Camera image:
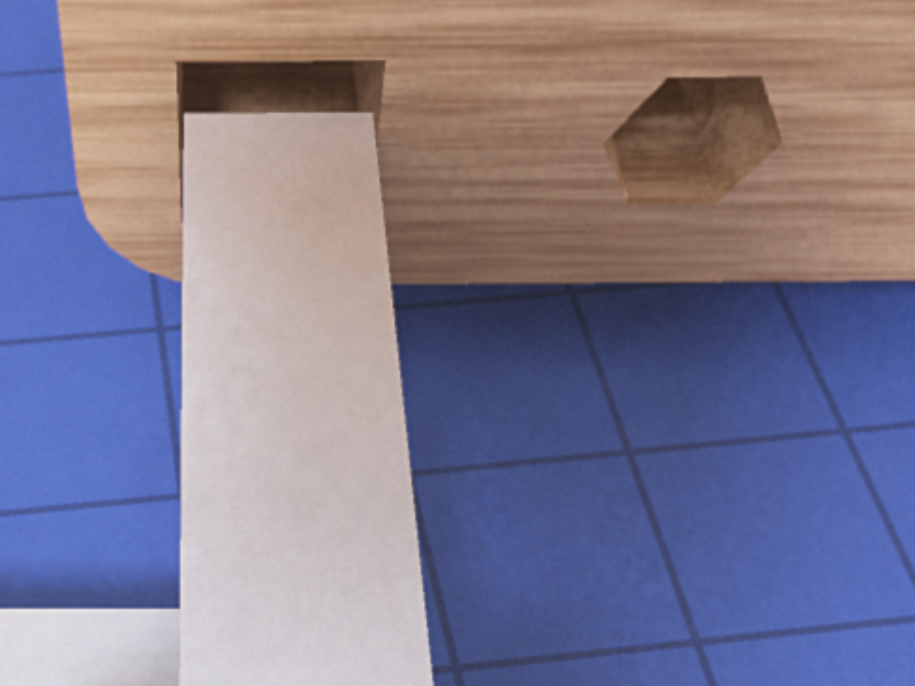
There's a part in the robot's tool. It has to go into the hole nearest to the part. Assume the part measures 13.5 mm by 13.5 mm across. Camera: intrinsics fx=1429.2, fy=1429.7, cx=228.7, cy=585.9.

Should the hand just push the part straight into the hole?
Yes. It's lined up and straight, so slide it straight in.
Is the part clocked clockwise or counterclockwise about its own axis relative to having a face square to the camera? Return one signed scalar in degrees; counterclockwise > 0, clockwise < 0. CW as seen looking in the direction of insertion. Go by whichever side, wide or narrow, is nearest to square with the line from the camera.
-4
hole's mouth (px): (277, 145)
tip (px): (275, 187)
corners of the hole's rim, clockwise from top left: (176, 61), (385, 60), (368, 221), (181, 222)
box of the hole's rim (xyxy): [176, 60, 385, 222]
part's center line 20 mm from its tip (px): (284, 387)
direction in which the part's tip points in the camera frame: [-0.01, -0.83, 0.55]
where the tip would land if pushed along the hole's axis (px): (273, 147)
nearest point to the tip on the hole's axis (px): (279, 186)
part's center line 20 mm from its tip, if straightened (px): (284, 387)
